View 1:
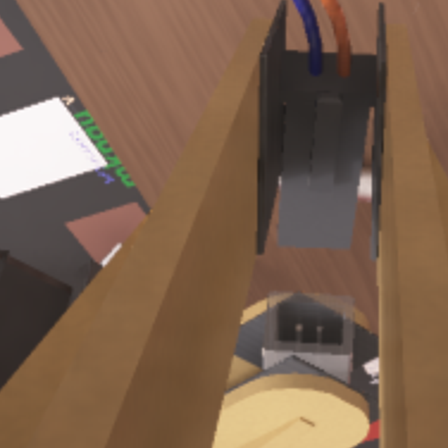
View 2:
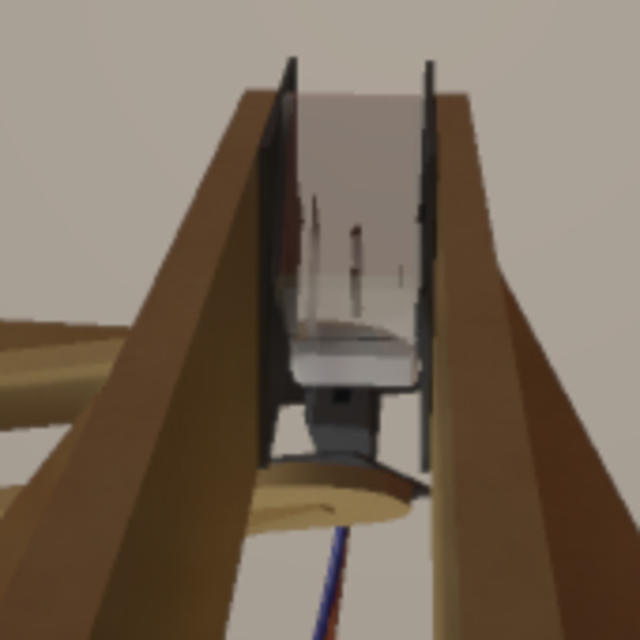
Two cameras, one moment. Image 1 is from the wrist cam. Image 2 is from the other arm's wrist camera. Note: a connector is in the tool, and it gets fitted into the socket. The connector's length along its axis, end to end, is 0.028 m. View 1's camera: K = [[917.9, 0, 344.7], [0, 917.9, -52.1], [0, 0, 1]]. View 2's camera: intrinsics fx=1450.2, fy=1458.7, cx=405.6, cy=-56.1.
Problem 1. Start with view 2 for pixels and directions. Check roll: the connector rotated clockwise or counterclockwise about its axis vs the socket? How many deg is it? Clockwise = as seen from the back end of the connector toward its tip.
3° counterclockwise
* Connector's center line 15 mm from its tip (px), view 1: (321, 151)
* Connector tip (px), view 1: (313, 230)
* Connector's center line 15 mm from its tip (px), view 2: (348, 408)
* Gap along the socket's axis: 24.3 mm
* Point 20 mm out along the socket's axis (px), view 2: (363, 367)
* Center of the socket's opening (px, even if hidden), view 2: (358, 299)
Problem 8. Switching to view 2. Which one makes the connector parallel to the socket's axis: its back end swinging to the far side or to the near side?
Near side
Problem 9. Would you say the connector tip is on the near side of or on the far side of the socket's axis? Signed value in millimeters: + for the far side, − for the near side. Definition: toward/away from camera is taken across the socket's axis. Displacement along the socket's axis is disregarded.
0.4
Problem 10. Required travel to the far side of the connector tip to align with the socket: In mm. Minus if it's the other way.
-0.4
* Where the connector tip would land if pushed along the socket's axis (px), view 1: (309, 334)
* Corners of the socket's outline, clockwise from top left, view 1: (277, 300), (344, 304), (342, 345), (273, 340)
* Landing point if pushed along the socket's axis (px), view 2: (333, 296)
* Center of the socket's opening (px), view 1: (309, 322)
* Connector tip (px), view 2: (343, 376)
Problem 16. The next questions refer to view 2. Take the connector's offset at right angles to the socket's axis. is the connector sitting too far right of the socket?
no
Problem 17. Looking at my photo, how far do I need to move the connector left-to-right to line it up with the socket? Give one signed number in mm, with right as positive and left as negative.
+1.8 mm
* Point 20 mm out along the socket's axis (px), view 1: (312, 238)
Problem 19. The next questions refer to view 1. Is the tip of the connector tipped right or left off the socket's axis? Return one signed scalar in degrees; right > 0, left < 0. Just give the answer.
-2
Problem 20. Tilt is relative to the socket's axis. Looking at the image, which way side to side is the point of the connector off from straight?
Left
